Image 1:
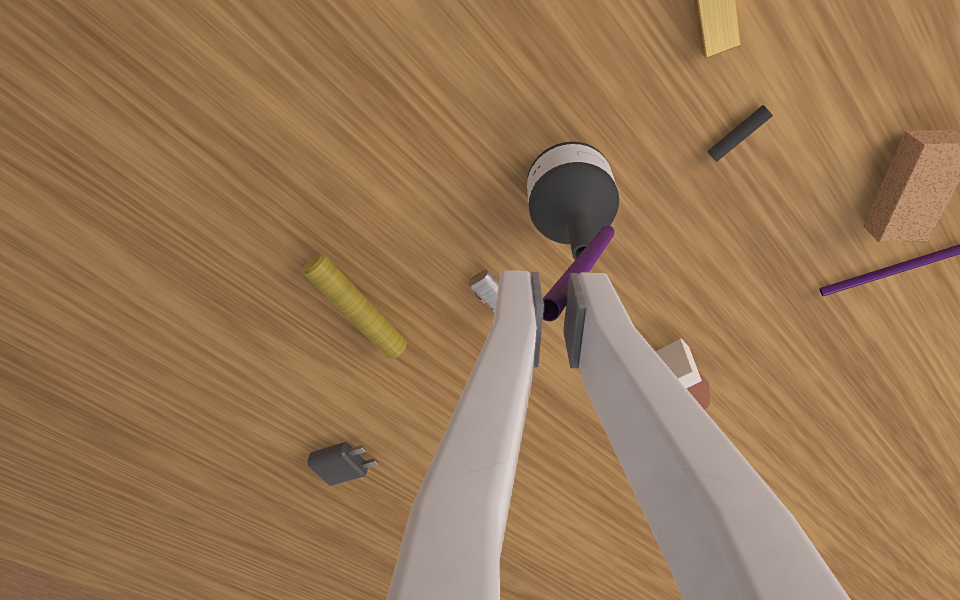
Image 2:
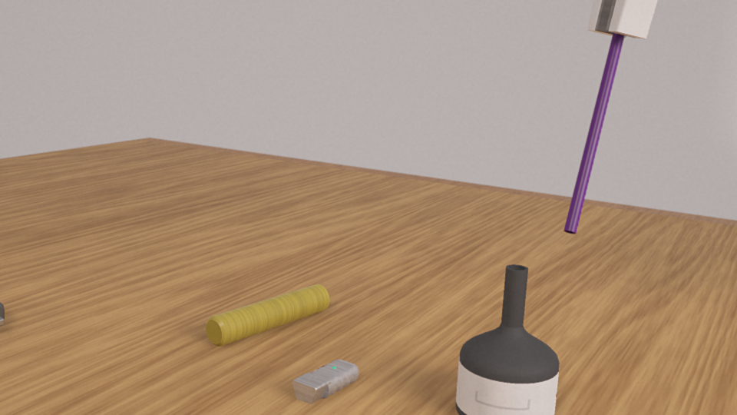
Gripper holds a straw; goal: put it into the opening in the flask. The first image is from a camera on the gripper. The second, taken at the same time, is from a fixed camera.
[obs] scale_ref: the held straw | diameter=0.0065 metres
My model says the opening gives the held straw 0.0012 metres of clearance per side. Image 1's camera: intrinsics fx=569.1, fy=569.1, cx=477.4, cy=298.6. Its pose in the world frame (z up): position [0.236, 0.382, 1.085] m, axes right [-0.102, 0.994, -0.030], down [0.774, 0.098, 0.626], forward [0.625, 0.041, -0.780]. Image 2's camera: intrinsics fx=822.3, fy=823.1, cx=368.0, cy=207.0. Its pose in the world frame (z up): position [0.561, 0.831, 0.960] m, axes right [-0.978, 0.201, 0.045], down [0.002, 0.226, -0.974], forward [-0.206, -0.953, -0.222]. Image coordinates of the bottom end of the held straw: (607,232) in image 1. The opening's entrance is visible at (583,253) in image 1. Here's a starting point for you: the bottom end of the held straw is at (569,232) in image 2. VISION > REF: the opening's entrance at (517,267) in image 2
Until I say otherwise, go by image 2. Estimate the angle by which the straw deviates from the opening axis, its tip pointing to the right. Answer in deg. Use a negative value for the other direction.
-8

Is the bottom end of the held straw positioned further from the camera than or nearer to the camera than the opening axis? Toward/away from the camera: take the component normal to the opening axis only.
Further

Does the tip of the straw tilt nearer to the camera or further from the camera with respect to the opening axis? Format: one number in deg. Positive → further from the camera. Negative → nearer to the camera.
-27
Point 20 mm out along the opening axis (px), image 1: (588,276)
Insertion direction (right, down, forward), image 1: [0.03, -0.63, 0.78]
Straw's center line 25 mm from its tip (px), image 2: (581,187)
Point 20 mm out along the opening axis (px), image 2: (520,230)
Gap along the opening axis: 19.8 mm
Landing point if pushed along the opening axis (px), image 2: (566,268)
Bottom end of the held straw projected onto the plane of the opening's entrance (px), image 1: (601,210)

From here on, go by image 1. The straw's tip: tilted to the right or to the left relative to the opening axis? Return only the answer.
Right
